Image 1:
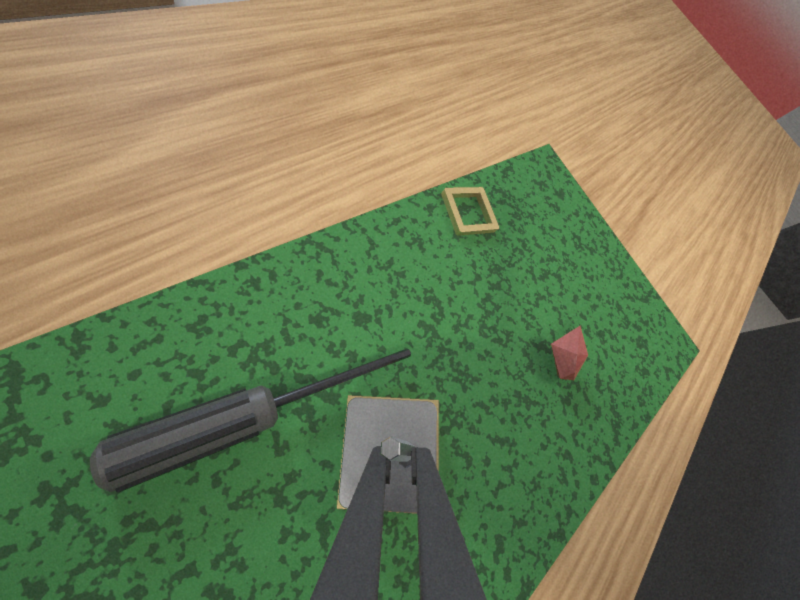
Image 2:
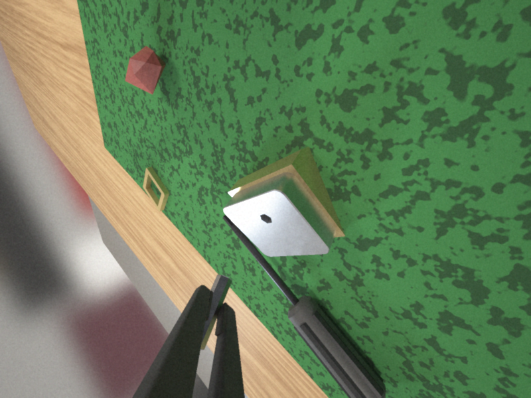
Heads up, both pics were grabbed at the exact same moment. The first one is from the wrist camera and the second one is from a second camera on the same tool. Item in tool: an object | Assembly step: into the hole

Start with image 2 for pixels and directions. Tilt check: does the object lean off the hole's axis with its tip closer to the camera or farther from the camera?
Closer

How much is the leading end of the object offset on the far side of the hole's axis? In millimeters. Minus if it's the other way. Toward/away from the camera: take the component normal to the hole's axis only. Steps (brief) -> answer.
Tip at [225, 277], hole at [266, 218]
Gap along the axis ≈ 36.3 mm
Pushed straight in, it lands at [260, 220]
Its miss has a component of 4.2 px farther from the camera
Scale that way ≈ 0.98 px/mm
Offset = 4.2 / 0.98 = 4.3 mm
Final answer: 4.3

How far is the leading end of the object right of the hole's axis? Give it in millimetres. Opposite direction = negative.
-2.1

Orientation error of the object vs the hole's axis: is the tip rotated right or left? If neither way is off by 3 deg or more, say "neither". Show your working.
Tip at [225, 277]
20 mm back along its center line: [205, 323]
If it were straight, that would be at [198, 319]
The difference has a component of 8.0 px right
At about 2.42 px/mm, that's 8.0 / 2.42 = 3.3 mm
Its back end leans asin(3.3 / 20) = 9° that way, so its tip points left
Final answer: Left
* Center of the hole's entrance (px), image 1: [406, 459]
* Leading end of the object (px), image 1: [407, 451]
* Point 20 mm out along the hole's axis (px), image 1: [406, 462]
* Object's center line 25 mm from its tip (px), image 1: [392, 448]
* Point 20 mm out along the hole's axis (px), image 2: [248, 248]
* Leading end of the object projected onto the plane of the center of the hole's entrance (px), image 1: [406, 449]
